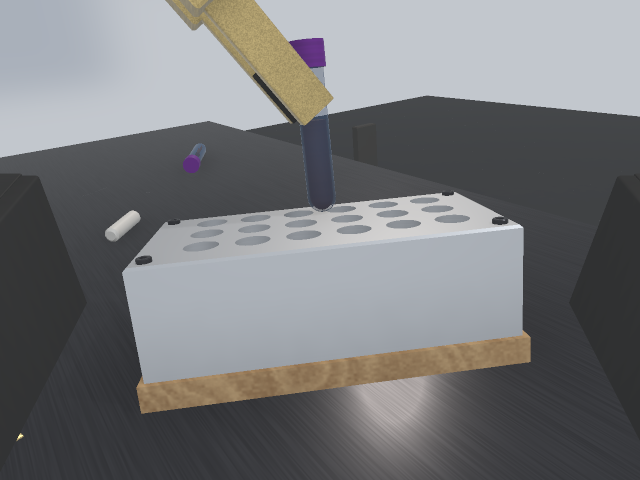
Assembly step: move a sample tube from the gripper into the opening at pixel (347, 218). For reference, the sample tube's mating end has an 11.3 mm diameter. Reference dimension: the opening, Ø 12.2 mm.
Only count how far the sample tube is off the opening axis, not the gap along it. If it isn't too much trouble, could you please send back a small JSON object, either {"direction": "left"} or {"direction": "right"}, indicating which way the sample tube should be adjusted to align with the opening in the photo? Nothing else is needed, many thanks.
{"direction": "right"}
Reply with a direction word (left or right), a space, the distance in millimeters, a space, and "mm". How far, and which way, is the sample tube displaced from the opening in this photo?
left 9.1 mm
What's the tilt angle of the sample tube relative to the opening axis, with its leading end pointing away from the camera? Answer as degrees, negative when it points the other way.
0
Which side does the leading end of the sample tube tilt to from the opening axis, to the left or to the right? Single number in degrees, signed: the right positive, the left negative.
1
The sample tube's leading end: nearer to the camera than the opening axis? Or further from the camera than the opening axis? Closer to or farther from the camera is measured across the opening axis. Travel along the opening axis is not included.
Further
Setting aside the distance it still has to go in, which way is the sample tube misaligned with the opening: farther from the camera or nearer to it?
Farther
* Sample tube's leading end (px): (323, 211)
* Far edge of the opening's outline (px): (346, 215)
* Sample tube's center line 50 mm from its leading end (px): (309, 83)
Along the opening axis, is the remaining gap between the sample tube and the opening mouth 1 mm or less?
Yes
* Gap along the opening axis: 0.4 mm
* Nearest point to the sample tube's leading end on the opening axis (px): (346, 217)
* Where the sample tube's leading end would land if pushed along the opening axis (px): (323, 212)
